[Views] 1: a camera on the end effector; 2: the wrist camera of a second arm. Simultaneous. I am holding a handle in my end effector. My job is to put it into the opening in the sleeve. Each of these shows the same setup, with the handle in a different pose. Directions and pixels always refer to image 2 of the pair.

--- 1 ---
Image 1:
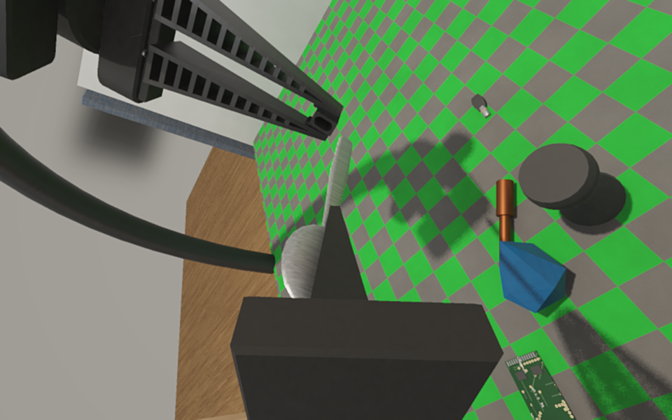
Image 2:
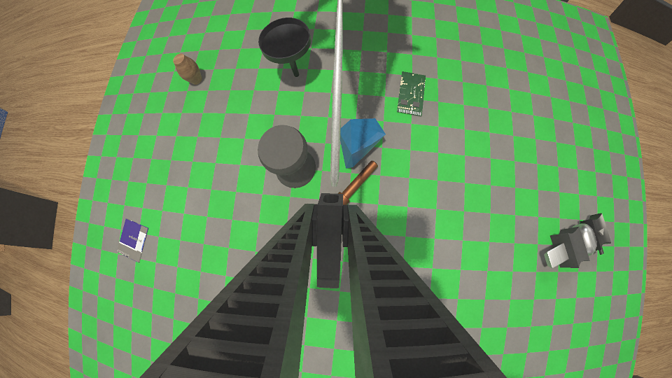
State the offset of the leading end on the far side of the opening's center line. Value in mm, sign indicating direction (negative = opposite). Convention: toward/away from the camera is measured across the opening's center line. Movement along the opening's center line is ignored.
18.7
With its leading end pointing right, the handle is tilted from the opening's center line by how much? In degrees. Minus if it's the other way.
0
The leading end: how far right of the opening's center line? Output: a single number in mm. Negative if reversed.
1.4
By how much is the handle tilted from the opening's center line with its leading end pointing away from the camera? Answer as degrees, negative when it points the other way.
0
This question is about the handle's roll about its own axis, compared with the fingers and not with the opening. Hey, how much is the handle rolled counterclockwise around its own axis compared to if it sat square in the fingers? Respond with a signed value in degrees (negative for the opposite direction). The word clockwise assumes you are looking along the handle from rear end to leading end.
-27

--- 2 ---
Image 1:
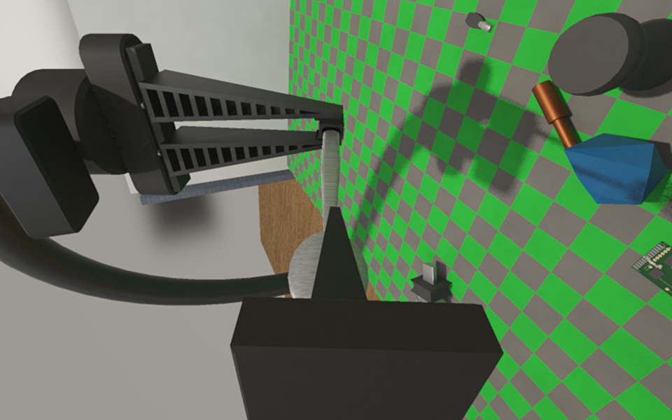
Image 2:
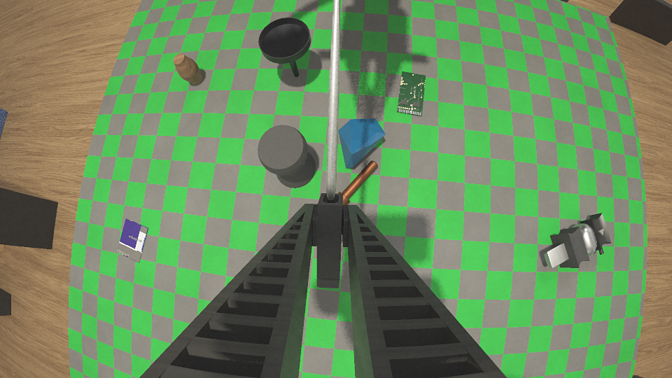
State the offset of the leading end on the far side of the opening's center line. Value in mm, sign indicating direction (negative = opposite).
0.0
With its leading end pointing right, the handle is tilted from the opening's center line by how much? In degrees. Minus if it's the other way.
0
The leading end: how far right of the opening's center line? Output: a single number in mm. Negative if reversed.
0.0
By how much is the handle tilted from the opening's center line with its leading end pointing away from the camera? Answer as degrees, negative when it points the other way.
0
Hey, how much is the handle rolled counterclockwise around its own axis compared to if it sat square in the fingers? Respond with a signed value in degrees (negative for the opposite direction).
0

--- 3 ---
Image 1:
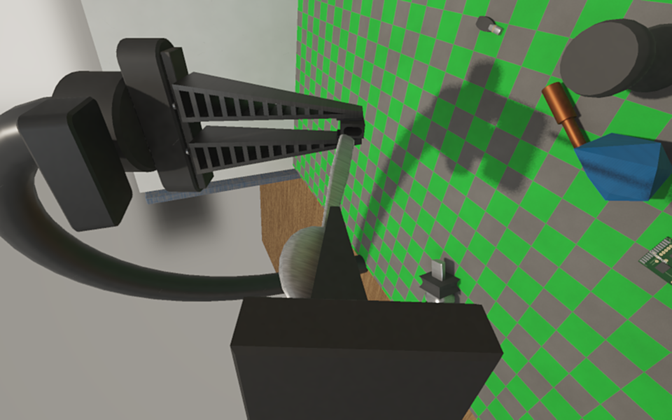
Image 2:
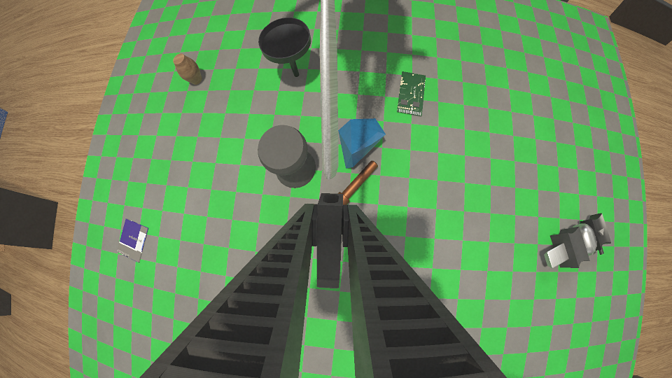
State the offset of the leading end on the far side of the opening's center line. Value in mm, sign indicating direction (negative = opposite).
-4.0
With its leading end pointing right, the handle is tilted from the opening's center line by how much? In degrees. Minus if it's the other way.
3
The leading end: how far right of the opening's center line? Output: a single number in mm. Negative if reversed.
-0.3
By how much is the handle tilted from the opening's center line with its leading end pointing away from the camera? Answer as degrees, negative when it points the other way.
7
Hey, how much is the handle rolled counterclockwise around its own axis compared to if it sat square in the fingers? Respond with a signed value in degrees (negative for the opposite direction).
-21

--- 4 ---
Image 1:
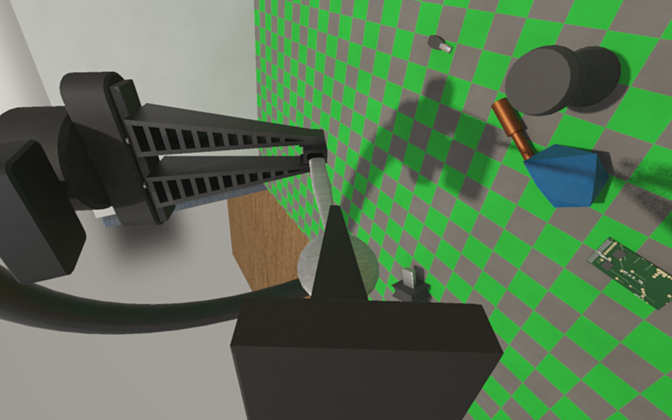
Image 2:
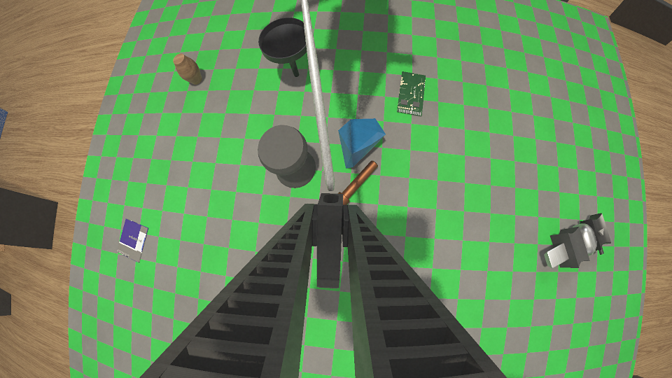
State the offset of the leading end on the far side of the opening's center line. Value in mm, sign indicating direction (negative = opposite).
0.3
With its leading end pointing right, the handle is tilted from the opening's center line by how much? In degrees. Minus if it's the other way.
9
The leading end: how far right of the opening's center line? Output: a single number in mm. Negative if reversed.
-0.1
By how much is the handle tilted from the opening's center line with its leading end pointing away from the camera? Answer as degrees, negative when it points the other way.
0
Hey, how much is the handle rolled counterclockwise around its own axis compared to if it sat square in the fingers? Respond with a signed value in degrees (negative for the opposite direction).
6
